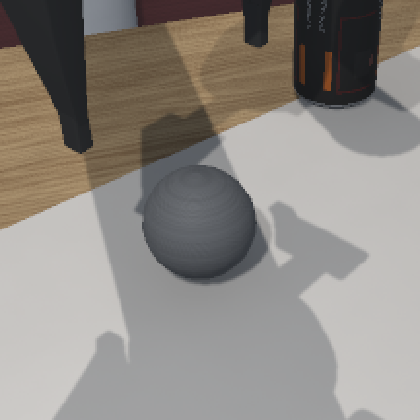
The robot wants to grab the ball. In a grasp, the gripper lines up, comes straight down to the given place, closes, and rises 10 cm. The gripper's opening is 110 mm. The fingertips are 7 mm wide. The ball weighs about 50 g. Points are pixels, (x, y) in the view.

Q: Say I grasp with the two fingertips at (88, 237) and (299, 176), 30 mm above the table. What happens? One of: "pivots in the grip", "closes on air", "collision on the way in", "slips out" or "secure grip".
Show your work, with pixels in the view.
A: Way in: clear.
The fingers overlap it by 23 mm from their tips.
Width at the pads: 52 mm
Once gripped, the pads press on it about 15° from head-on.
Weight: about 50 g
Center of mass: (199, 222), 8 mm horizontally from the middle of where it's gripped
The pads can hold that.
Answer: secure grip
